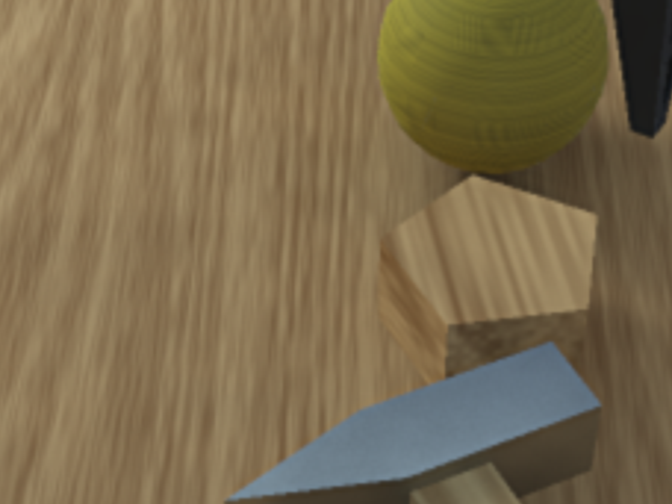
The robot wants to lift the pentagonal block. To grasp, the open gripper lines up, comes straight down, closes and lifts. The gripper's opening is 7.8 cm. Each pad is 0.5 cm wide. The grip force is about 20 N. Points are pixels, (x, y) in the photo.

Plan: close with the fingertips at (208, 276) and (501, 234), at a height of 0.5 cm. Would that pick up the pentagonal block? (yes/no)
no
